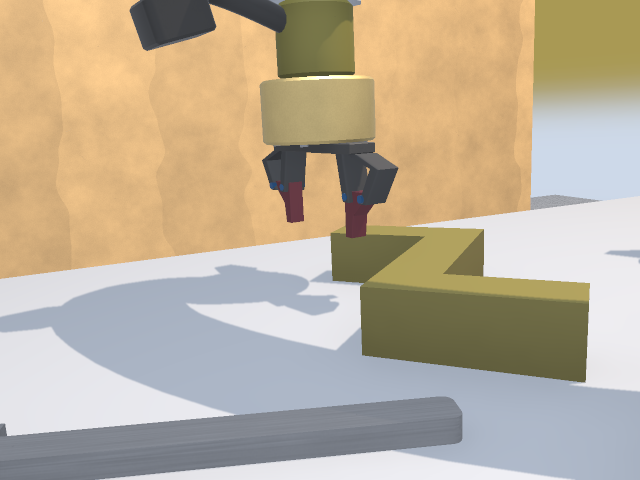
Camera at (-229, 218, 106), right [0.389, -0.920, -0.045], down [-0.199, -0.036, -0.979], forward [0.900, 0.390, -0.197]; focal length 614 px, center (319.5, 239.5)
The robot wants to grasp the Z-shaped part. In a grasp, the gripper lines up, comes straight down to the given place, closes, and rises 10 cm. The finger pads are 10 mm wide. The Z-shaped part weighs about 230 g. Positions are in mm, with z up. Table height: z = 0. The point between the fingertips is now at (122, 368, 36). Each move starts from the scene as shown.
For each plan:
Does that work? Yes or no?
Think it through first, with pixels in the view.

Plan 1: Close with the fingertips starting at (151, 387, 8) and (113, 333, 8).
Open fingertips: (315, 259) and (372, 278)
Their height above the table: 8 mm
Way in: clear.
The fingers overlap it by 24 mm from their tips.
They meet a corner or a slope.
That's too steep for friction to hold.
Answer: No

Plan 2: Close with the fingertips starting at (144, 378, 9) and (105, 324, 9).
Open fingertips: (323, 261) and (382, 281)
Their height above the table: 9 mm
Way in: a finger hits the Z-shaped part at (411, 247).
Answer: No
